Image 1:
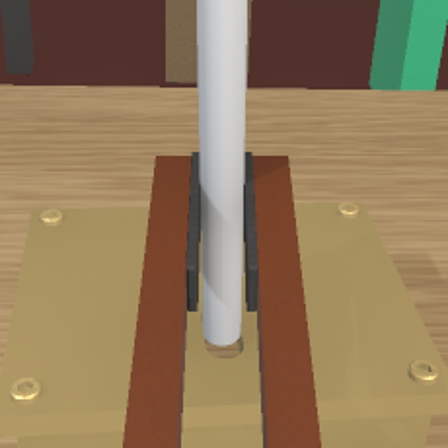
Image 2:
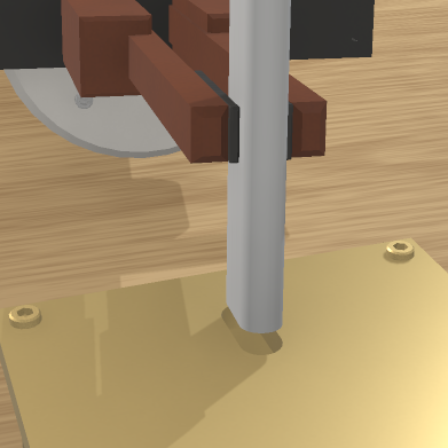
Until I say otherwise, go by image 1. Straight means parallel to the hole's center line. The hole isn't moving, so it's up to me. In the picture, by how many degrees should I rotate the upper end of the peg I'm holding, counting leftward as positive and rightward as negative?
-1.8°

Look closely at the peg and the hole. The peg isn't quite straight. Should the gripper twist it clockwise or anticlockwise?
anticlockwise

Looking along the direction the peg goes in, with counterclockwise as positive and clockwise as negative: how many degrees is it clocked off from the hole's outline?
-5.9°

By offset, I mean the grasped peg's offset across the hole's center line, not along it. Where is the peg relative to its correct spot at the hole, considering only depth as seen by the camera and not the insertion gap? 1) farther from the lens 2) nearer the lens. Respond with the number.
1

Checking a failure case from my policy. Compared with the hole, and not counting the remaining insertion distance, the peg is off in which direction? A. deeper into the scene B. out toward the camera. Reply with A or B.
A

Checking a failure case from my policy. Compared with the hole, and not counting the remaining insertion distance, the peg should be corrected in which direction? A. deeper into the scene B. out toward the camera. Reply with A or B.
B

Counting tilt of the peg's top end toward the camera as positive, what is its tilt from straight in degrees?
8.0°

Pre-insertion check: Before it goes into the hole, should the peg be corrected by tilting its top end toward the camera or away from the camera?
Its top end should be tilted 8.0° away from the camera.
